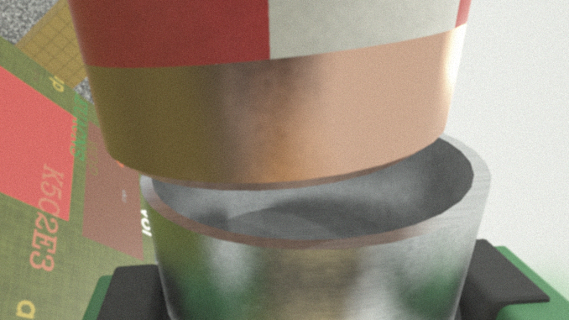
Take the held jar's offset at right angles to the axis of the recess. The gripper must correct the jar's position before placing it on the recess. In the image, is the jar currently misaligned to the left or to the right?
To the left

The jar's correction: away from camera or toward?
Away from the camera.
